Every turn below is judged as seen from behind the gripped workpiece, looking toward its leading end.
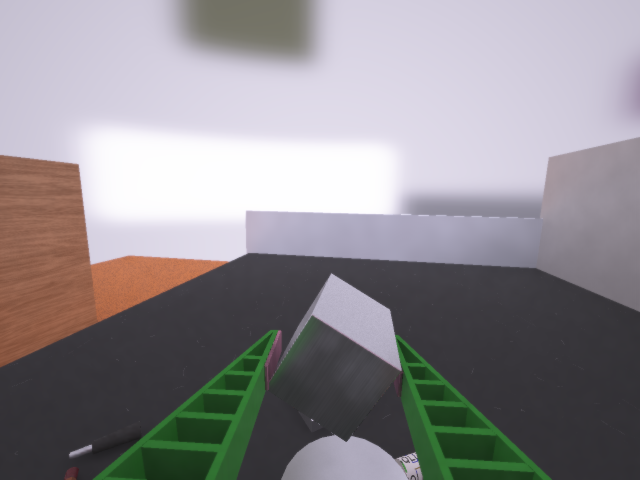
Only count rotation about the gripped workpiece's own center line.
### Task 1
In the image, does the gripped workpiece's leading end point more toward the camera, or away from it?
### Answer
away
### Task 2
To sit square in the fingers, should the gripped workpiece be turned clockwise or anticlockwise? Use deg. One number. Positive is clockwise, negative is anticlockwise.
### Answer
-29.6
